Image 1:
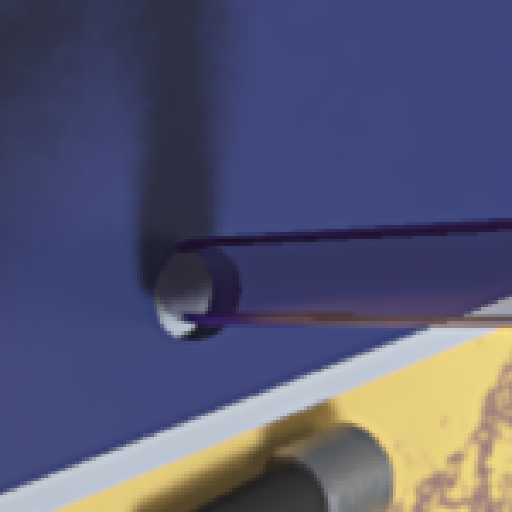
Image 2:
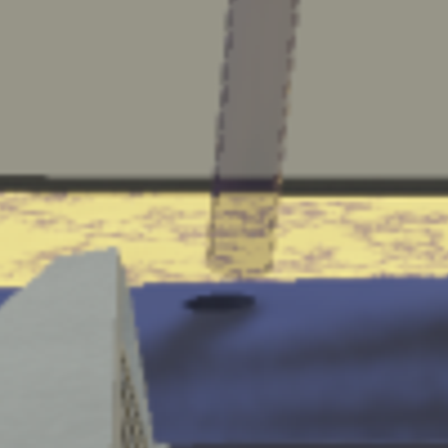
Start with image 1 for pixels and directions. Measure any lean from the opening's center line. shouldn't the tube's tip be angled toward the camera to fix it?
yes

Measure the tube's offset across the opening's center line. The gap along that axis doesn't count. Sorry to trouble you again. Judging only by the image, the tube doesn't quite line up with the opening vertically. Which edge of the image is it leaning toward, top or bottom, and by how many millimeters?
Top, 1.4 mm

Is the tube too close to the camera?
Yes.

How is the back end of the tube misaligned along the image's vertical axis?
Tilted up
